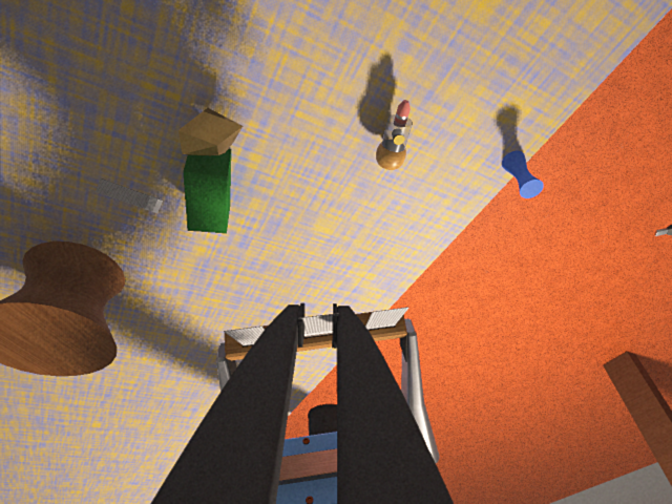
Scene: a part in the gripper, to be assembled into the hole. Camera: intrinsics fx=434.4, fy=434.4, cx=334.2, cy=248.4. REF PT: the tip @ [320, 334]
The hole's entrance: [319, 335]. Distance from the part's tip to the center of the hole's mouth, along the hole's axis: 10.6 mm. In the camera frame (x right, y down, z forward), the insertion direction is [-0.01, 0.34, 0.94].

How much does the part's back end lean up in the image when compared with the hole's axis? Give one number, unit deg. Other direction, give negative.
0.0
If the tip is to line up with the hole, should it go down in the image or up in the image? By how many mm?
1.4 mm up
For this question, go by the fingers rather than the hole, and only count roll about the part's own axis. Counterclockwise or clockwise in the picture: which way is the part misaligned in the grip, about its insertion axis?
counterclockwise
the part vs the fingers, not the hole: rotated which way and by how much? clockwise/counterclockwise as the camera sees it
counterclockwise, 8.2°
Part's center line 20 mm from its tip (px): [320, 328]
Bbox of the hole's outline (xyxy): [303, 331, 336, 338]
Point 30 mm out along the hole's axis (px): [318, 325]
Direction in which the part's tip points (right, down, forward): [-0.01, 0.34, 0.94]
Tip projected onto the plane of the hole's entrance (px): [321, 337]
